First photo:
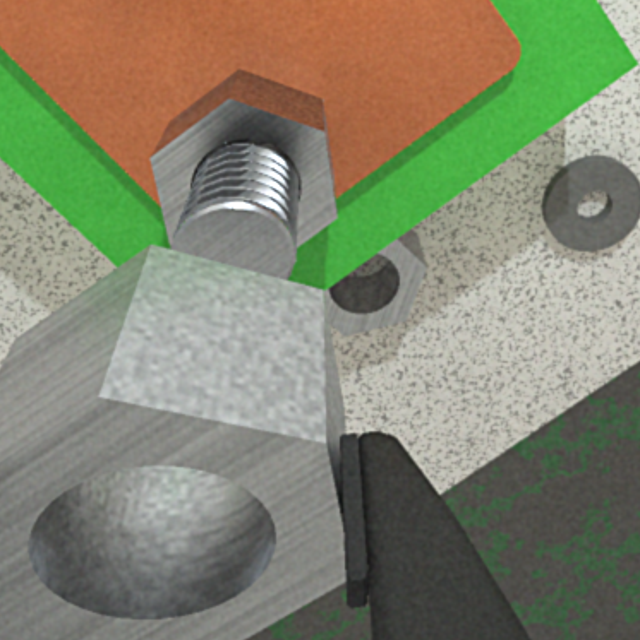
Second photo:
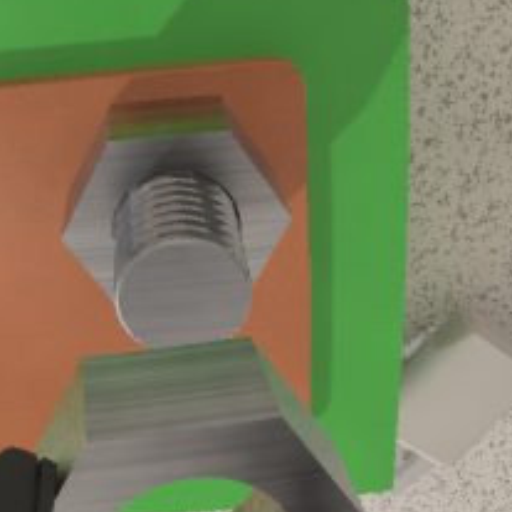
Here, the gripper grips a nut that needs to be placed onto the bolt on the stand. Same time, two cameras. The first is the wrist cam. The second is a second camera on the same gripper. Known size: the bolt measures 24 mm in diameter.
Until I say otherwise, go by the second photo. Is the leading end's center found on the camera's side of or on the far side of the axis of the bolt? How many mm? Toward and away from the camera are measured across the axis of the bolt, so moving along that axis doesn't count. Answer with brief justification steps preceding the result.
The second photo: leading end at (177, 464), bolt at (184, 300)
The first photo: leading end at (190, 374), bolt at (232, 259)
Let g be the gap along the axis, d the offset away from the second photo's camera, and s the offset to the right in the second photo
s ≈ -3.0 mm
In the second photo it looks 23.0 mm out along the axis: 0.52 g + 0.85 d + 0.02 s = 23.0
In the first photo it looks 14.8 mm out along the axis: 0.57 g - 0.53 d + 0.62 s = 14.8
Solving: g = 34.7 mm, d = 5.9 mm
=> far side, 5.9 mm
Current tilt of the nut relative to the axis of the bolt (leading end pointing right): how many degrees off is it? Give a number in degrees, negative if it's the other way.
-4
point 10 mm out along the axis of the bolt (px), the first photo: (225, 294)
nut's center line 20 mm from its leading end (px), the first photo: (156, 543)
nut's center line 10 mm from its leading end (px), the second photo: (185, 506)
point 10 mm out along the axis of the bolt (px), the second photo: (187, 333)
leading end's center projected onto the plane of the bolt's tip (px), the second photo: (168, 331)
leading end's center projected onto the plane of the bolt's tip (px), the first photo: (224, 228)
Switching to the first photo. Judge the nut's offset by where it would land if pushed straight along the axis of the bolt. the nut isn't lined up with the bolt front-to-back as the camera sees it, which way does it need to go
back, away from the camera
